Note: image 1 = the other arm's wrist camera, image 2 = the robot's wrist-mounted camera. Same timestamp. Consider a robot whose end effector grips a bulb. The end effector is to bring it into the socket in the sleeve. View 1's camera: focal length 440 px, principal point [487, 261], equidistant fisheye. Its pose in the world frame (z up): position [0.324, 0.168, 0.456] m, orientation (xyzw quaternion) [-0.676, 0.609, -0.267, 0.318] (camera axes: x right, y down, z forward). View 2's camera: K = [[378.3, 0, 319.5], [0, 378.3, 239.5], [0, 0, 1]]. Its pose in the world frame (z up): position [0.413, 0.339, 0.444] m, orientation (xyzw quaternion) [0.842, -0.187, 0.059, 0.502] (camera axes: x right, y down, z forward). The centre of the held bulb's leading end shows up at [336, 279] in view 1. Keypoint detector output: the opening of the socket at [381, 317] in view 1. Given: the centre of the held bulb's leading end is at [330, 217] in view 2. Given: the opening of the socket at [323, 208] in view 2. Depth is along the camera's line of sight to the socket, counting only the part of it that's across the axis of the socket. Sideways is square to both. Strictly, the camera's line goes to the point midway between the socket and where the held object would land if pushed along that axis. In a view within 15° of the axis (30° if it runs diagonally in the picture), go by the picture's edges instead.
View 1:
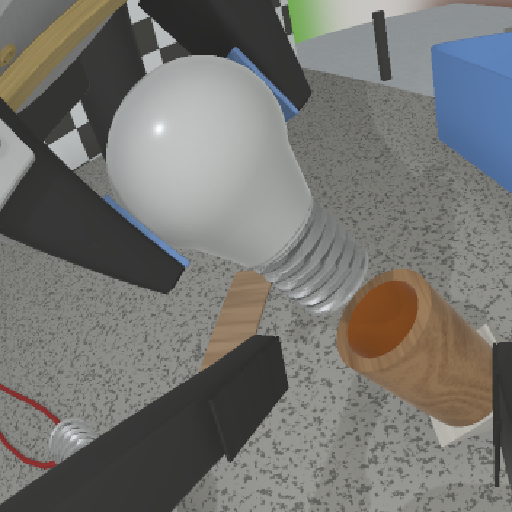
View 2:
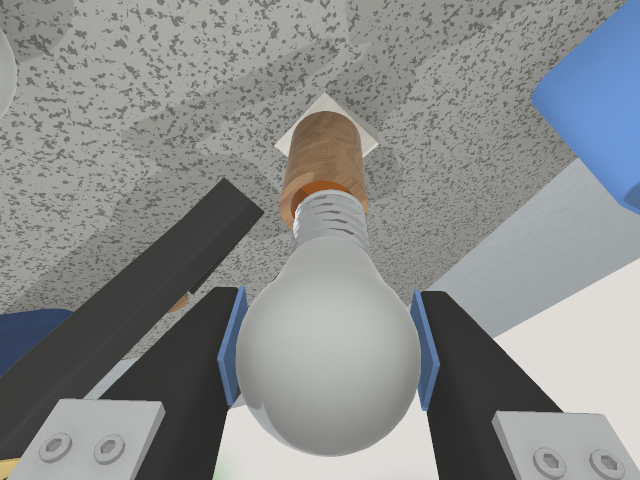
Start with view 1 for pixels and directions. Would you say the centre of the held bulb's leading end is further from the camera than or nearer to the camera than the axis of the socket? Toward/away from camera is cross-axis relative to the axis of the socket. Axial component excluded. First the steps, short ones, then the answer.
View 1: leading end at [336, 279], socket at [381, 317]
View 2: leading end at [330, 217], socket at [323, 208]
Let g be the gap along the axis, d the offset away from view 1's camera, and s the offset downward in view 1
s ≈ -0.2 mm
In view 1 it looks 17.2 mm out along the axis: 0.76 g + 0.65 d = 17.2
In view 2 it looks 3.0 mm out along the axis: 0.6 g - 0.76 d - 0.25 s = 3.0
Solving: g = 15.5 mm, d = 8.3 mm
Final answer: further
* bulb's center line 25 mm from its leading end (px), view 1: [277, 227]
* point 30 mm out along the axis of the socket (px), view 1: [314, 261]
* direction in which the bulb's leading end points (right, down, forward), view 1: [0.43, 0.56, 0.71]
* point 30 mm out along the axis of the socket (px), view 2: [321, 261]
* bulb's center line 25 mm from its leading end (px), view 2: [329, 267]
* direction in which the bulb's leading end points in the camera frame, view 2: [0.04, -0.66, 0.75]
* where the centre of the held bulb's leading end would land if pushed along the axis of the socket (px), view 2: [331, 193]
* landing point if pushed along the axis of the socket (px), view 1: [368, 306]
